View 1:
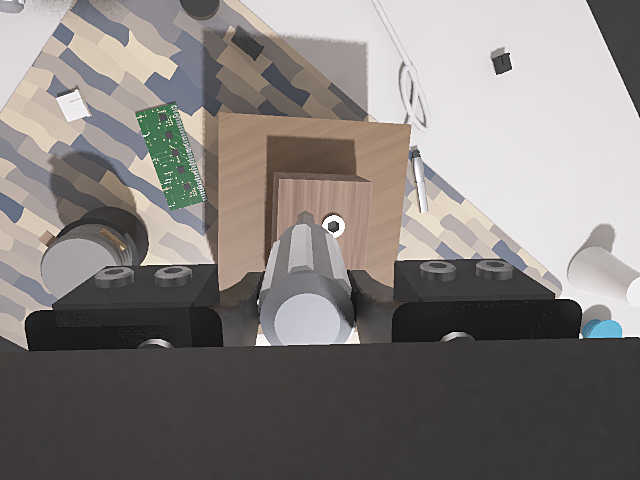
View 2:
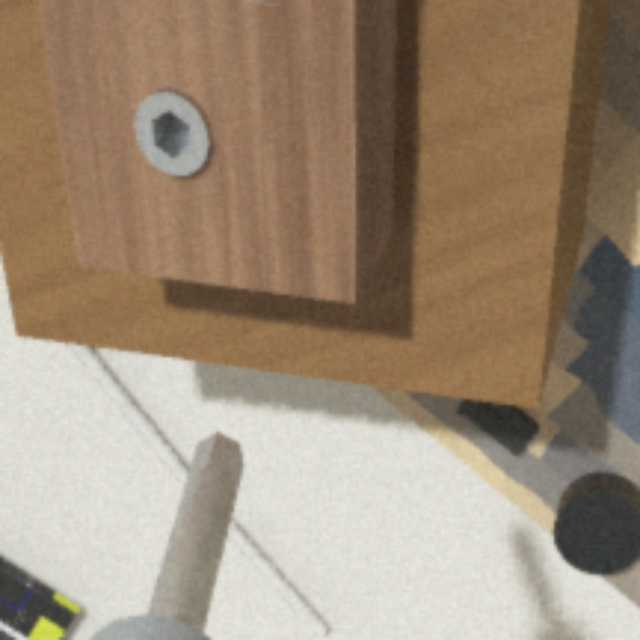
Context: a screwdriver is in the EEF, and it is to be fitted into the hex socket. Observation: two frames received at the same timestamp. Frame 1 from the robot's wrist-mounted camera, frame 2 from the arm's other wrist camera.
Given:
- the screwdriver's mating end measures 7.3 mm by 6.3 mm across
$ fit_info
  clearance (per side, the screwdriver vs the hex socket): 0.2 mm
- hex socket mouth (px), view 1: (333, 226)
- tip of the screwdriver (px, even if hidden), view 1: (305, 218)
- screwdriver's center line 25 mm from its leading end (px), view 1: (305, 232)
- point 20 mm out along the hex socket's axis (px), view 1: (341, 234)
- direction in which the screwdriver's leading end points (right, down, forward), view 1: [-0.03, -0.25, 0.97]
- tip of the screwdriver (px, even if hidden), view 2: (221, 453)
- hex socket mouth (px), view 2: (171, 135)
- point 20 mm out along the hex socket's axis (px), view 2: (133, 175)
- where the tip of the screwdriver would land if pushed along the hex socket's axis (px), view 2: (330, 265)
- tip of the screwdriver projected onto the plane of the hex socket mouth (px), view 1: (286, 193)
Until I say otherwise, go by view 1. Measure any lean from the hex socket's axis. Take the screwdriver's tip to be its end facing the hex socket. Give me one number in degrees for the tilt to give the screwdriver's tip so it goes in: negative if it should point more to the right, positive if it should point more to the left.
+8°
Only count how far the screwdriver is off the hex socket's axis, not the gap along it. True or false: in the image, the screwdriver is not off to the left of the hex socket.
False
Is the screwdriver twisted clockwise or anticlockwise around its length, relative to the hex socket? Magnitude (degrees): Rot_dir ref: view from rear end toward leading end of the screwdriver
4° anticlockwise
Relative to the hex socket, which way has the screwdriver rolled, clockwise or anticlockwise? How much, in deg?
4° anticlockwise
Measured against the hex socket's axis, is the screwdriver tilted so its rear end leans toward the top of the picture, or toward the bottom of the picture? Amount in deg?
1° up
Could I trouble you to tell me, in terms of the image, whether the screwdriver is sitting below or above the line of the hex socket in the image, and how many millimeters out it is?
Above, 20 mm
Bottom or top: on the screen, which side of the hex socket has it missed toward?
top
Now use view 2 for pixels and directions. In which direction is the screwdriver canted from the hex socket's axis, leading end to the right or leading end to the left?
left
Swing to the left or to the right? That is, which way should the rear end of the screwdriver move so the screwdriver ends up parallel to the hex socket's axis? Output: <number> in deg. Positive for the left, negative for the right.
+8
